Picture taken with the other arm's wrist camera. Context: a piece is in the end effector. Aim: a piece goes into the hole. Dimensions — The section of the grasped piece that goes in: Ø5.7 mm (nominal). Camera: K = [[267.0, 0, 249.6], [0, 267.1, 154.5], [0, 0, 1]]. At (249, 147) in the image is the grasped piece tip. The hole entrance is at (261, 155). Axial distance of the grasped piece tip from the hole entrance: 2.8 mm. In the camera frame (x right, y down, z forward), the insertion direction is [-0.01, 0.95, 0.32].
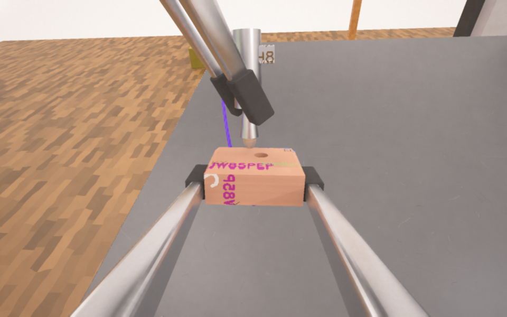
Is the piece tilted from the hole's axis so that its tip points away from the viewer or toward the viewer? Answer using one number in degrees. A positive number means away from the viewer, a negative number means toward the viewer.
0

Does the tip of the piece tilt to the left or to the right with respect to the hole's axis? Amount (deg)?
2° right

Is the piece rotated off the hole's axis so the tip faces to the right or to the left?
Right

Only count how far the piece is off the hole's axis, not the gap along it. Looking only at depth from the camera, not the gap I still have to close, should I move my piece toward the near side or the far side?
Toward the near side.

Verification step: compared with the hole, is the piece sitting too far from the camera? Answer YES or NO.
YES

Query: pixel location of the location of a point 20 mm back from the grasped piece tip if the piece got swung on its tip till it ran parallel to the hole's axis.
(250, 103)

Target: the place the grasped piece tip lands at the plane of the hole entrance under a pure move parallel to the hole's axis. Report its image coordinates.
(249, 153)
